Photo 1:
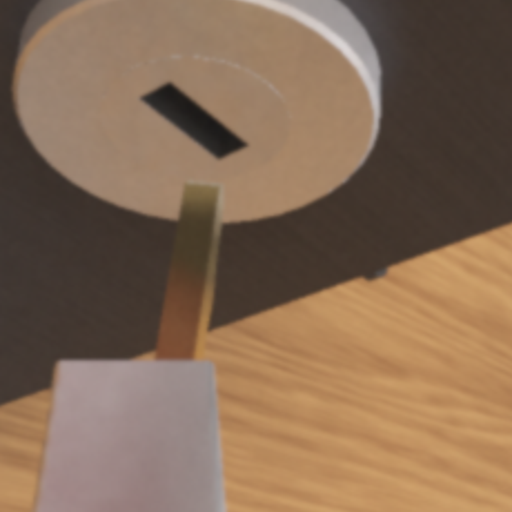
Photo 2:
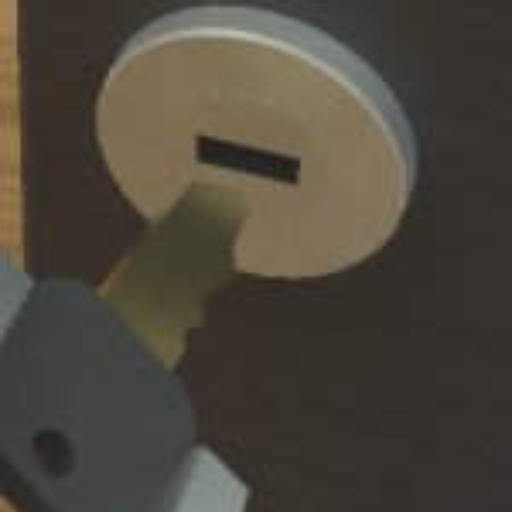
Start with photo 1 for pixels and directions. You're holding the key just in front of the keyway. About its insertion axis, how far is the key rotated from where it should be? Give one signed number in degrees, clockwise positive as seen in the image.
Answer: +40.6°
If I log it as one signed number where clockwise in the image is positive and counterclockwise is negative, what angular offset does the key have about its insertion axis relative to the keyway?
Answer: 40.6°
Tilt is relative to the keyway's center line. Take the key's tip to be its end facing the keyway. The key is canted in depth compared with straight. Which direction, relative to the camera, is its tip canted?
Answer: Away from the camera
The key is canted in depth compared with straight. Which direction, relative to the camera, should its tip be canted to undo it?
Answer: Toward the camera
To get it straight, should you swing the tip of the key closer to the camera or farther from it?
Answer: closer
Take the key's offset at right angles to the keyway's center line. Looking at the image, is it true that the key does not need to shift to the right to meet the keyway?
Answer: Yes
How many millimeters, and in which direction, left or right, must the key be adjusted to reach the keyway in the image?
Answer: 1 mm, left
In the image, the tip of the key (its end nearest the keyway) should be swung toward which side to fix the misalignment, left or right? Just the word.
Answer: left
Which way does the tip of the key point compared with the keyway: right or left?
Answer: Right
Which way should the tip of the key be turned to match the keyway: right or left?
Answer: Left
